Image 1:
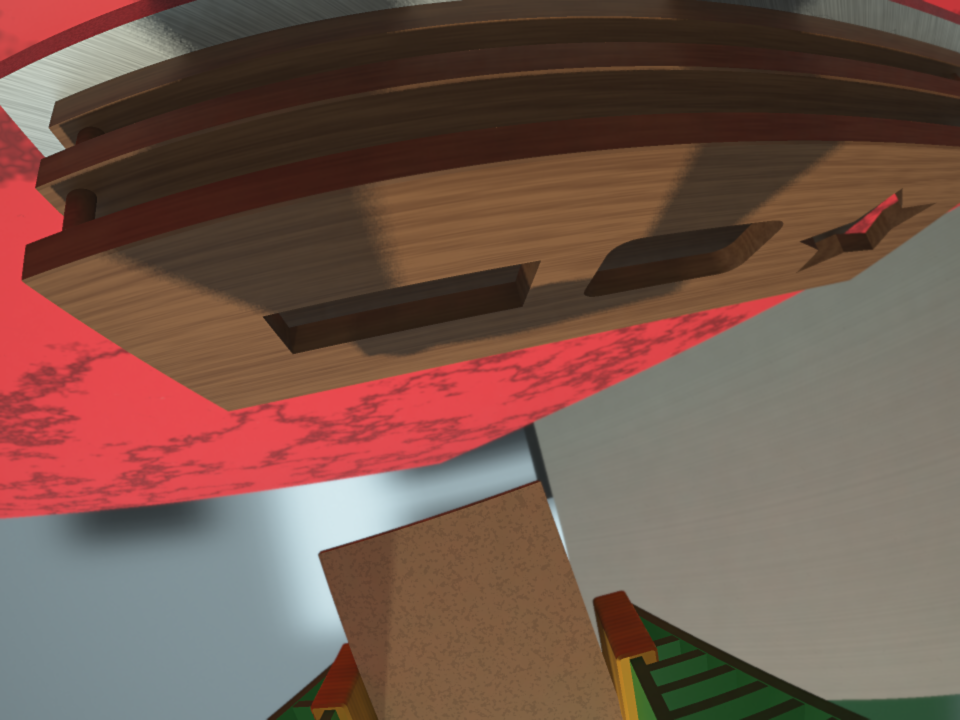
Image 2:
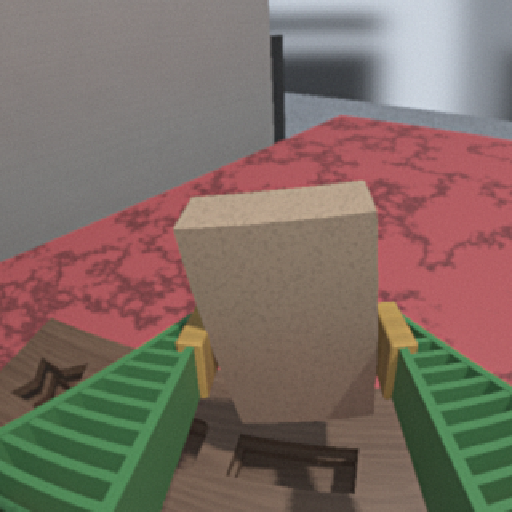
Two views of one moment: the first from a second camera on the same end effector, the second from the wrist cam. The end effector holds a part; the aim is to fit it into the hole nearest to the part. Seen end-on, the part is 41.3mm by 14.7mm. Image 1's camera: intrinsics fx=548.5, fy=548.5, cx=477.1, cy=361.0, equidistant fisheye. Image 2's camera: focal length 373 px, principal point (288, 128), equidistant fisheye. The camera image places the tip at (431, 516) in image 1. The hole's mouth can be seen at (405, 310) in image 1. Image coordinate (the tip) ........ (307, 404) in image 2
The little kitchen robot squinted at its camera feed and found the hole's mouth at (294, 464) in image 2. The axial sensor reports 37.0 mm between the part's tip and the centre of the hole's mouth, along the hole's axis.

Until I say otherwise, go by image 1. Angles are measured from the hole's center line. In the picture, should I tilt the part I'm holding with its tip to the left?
No

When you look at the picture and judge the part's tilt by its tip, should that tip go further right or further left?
The tip should go further right.

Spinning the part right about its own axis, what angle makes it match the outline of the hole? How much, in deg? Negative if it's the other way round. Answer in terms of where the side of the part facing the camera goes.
9

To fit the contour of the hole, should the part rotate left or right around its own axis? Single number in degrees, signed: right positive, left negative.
9

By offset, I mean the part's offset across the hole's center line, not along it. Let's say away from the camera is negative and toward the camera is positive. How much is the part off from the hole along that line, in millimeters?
-8.6 mm

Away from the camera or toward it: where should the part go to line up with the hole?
Toward it

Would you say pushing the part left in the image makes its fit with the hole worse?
Yes

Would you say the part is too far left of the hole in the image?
Yes

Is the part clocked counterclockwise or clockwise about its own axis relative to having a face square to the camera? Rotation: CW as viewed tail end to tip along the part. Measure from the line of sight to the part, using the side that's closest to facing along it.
Counterclockwise

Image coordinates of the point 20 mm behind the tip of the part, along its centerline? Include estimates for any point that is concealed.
(467, 617)

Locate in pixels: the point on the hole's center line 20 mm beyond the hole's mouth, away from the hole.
(428, 415)

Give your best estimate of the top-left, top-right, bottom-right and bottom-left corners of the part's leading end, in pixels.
(320, 550), (536, 479), (534, 481), (344, 544)

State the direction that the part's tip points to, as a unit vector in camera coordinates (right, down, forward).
[-0.33, -0.91, 0.24]

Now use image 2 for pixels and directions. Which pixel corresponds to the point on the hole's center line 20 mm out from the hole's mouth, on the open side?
(293, 445)

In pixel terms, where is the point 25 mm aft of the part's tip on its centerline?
(299, 360)

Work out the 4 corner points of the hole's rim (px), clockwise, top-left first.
(240, 433), (359, 448), (354, 494), (225, 475)

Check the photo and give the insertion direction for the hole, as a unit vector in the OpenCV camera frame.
[0.03, 0.96, 0.27]

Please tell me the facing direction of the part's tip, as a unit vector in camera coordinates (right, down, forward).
[0.12, 0.96, 0.26]

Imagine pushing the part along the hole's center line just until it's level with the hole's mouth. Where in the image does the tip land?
(306, 448)

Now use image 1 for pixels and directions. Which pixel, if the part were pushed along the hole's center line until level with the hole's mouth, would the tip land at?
(390, 329)

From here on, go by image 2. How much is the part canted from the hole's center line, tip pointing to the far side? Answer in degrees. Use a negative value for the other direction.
-1

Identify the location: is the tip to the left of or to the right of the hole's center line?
Right

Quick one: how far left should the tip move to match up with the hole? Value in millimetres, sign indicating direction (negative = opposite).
4.9

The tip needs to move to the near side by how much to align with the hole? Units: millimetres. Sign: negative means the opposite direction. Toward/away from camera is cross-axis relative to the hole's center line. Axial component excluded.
7.9

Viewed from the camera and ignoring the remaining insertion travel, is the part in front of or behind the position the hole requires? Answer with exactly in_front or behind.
behind
